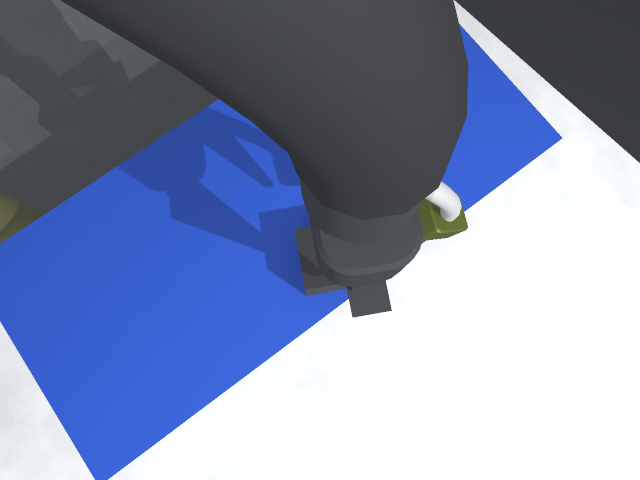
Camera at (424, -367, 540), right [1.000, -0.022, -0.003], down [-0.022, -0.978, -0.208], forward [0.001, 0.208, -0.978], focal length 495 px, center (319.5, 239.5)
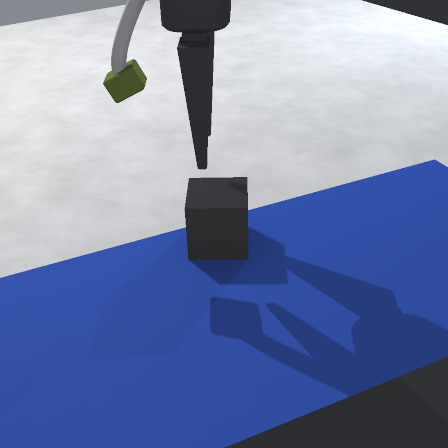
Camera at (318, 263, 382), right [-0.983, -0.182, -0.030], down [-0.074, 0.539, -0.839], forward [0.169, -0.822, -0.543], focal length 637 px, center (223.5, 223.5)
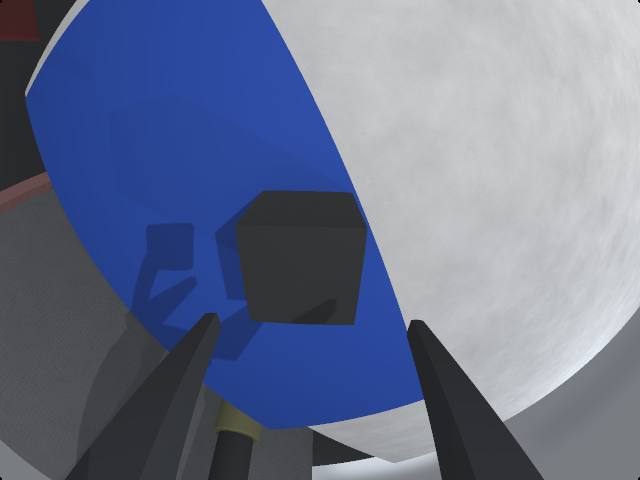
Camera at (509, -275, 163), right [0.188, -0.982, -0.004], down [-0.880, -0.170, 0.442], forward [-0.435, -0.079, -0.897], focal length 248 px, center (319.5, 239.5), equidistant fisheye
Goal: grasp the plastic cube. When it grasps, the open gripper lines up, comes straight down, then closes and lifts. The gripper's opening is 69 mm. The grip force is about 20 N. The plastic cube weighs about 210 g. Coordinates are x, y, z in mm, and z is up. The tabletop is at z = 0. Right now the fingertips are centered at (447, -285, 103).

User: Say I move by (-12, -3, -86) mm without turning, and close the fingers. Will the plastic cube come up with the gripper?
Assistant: No.
